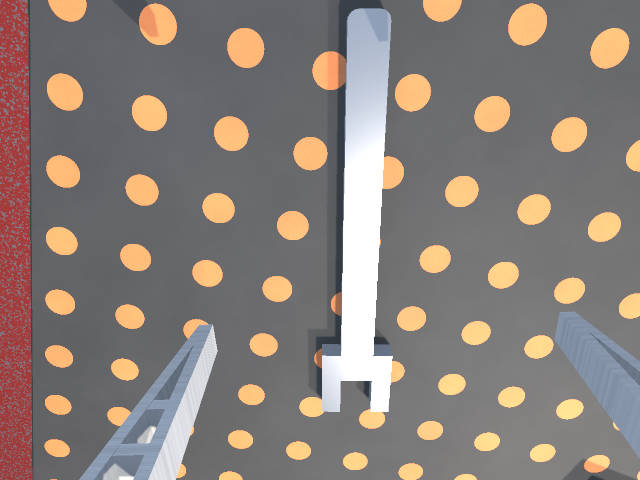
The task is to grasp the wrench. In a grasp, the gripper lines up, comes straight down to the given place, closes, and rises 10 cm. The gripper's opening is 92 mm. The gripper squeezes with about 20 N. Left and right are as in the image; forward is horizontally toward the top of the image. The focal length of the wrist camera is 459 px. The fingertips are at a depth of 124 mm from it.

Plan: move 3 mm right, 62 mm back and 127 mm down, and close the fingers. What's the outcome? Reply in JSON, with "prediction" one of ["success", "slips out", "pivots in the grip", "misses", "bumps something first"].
{"prediction": "success"}
